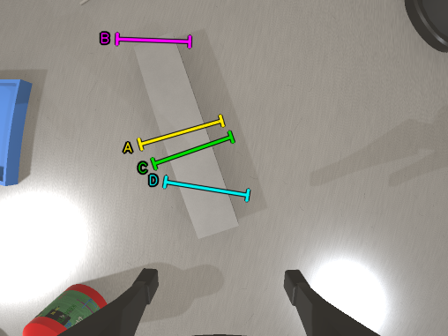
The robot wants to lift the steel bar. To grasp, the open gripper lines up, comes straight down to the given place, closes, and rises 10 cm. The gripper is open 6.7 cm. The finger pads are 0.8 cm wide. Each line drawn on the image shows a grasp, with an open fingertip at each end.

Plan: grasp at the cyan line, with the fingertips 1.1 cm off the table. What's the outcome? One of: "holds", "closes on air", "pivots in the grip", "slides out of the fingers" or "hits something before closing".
pivots in the grip
